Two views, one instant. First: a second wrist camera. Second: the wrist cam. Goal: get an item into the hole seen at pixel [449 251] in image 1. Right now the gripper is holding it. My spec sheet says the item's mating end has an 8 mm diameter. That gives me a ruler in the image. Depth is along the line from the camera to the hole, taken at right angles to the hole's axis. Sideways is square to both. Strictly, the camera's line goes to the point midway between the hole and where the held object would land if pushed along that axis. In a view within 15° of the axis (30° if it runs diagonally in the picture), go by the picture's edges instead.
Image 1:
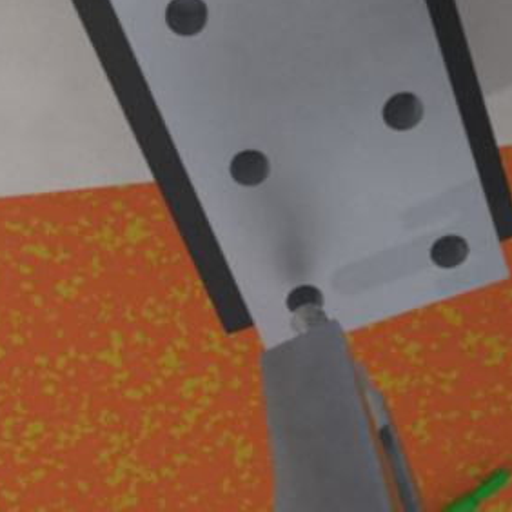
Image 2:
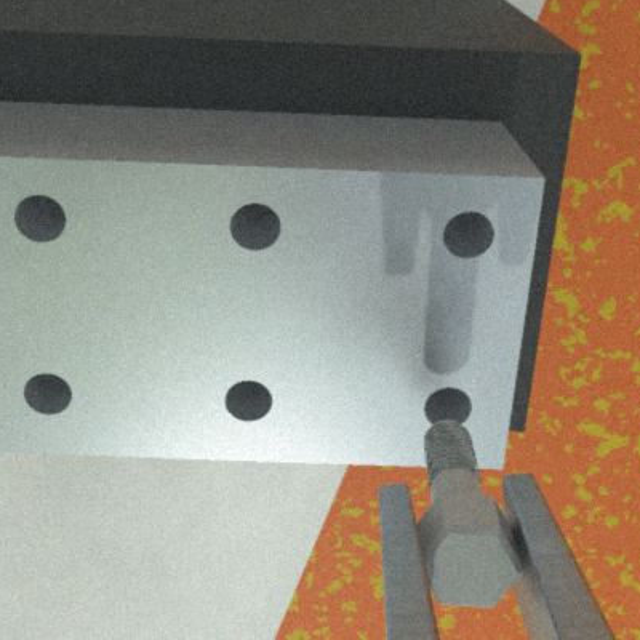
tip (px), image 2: [447, 440]
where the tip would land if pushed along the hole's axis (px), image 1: [301, 295]
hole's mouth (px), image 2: [468, 235]
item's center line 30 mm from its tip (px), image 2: [468, 562]
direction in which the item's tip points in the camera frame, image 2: [0.08, -0.25, 0.96]
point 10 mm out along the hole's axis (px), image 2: [481, 261]
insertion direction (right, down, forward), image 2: [0.00, -0.33, 0.95]
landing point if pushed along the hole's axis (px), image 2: [438, 409]
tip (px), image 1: [308, 320]
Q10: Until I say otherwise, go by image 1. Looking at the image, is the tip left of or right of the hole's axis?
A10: left
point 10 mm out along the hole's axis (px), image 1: [466, 278]
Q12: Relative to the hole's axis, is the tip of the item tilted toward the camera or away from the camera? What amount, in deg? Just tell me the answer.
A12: away, 5 degrees
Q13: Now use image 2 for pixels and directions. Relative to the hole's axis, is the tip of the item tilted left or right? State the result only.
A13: right
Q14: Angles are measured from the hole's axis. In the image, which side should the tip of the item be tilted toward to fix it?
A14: Left
